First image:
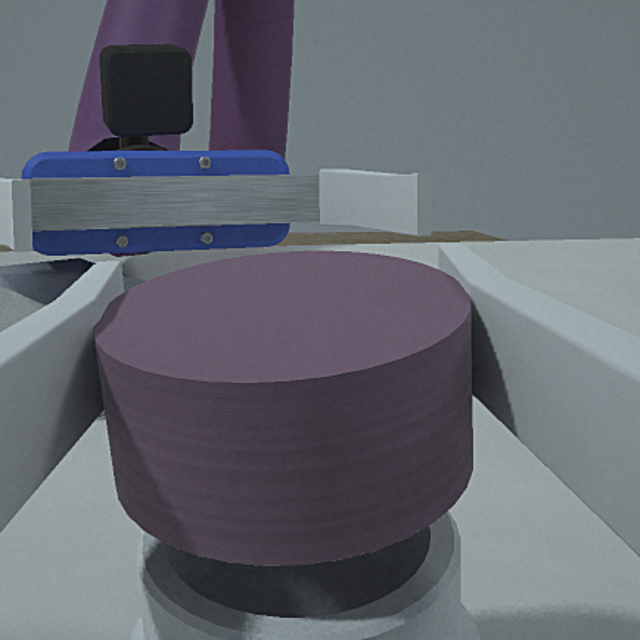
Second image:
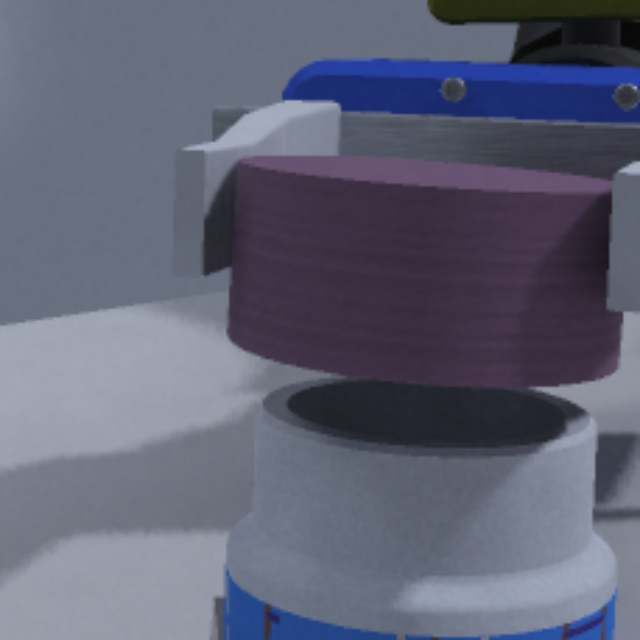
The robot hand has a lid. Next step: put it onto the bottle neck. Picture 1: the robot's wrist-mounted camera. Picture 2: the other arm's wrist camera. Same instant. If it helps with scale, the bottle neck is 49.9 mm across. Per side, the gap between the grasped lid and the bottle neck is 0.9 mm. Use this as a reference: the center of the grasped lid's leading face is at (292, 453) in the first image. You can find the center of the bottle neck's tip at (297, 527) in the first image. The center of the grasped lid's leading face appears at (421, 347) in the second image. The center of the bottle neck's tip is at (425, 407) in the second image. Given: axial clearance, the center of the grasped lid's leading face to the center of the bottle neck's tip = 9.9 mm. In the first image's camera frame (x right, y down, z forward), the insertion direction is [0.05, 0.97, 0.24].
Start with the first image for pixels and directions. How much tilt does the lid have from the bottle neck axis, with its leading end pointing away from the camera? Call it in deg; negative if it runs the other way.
1.2

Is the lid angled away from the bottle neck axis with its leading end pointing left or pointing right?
Right

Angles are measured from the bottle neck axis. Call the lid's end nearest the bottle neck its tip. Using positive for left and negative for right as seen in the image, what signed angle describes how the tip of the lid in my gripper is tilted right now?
-1.7°

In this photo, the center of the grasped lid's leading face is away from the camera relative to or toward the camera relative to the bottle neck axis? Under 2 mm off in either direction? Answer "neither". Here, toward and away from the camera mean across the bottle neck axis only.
Away

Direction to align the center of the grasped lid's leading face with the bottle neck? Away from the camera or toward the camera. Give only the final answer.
Toward

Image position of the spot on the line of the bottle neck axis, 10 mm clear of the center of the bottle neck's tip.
(294, 469)

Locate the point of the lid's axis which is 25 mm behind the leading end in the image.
(280, 305)

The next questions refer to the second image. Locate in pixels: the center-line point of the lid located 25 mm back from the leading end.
(433, 175)

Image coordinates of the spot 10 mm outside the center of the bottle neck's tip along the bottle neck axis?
(428, 341)

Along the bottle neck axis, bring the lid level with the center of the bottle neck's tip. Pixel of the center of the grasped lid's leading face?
(418, 415)

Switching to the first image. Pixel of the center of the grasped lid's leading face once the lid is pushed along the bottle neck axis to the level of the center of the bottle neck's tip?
(295, 509)

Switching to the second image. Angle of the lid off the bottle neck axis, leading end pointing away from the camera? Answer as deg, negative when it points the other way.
-0.8

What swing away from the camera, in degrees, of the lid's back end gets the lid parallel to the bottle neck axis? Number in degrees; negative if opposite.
-0.8

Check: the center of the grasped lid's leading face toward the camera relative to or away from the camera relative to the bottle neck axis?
Toward

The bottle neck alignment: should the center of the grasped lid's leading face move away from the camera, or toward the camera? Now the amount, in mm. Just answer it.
Away, 5.0 mm
